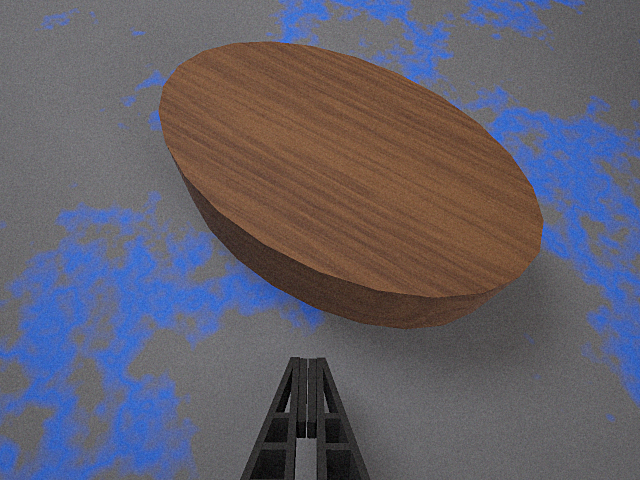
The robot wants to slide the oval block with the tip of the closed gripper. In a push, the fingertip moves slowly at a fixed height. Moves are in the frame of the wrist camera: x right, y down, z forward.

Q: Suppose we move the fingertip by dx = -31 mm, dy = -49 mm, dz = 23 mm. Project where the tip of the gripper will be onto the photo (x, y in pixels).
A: (214, 192)

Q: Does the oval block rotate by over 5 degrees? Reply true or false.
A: true

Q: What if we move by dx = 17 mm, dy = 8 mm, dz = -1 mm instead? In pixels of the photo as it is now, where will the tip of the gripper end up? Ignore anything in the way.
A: (372, 396)
